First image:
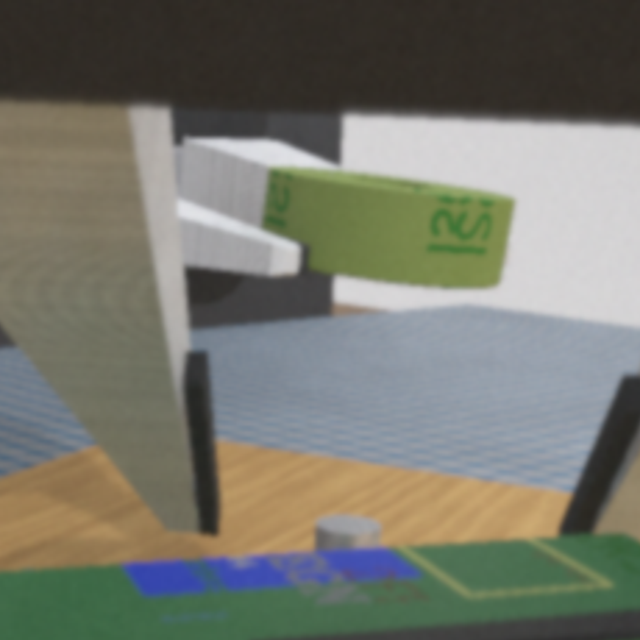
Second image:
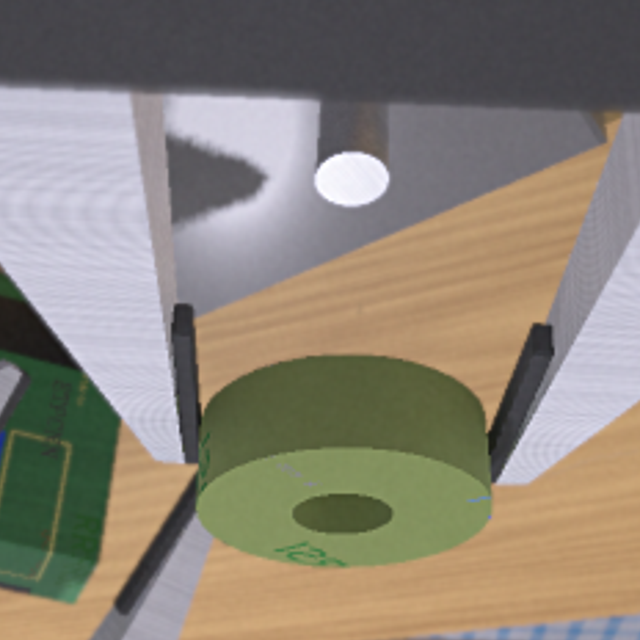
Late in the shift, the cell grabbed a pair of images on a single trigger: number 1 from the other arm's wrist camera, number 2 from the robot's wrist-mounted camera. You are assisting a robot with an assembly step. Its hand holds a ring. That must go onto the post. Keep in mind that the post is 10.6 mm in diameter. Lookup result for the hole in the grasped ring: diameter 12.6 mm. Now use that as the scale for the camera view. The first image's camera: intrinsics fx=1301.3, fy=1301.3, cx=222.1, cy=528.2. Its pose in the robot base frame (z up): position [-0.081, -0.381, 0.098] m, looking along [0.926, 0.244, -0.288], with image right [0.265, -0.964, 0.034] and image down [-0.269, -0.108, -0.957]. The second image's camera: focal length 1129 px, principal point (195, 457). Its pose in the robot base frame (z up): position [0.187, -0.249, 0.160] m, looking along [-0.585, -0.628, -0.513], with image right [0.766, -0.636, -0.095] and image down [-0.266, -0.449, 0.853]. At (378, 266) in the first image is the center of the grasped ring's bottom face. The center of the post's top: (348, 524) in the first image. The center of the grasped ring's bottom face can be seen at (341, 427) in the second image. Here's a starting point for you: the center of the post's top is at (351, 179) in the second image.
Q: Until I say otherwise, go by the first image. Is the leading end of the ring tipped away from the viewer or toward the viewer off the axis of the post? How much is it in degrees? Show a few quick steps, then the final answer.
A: If it were straight, the ring would be seen about 85° from end-on
It's seen about 83° from end-on
Its tail end leans 85 - 83 = 2° toward the viewer, so its leading end points away from the viewer
Answer: Away, 2 deg
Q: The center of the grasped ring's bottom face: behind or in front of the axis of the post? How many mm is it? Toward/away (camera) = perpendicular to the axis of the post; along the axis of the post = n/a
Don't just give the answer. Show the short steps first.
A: The first image: leading end at (378, 266), post at (348, 524)
The second image: leading end at (341, 427), post at (351, 179)
Let g be the gap along the axis, d the offset away from the first image's camera, and s the offset to the right in the first image
s ≈ 2.0 mm
In the first image it looks 39.0 mm out along the axis: 0.96 g + 0.28 d = 39.0
In the second image it looks -0.3 mm across the axis (right is positive): 0.73 d + 0.68 s = -0.3
Solving: g = 41.3 mm, d = -2.3 mm
Answer: In front, 2.3 mm
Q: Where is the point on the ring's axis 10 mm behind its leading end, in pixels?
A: (388, 199)
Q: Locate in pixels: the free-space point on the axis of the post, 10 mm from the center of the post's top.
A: (352, 464)
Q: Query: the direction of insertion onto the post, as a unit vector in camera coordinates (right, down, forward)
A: [-0.03, 0.96, 0.29]
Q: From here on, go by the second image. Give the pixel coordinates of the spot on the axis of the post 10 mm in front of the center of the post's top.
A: (350, 231)
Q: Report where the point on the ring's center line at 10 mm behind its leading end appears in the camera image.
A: (342, 497)
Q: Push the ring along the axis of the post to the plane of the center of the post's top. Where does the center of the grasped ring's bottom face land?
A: (349, 194)
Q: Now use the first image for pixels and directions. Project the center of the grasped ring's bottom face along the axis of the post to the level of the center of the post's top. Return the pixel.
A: (360, 529)
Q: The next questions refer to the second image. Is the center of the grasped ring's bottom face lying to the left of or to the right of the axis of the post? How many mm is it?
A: Left, 0.3 mm
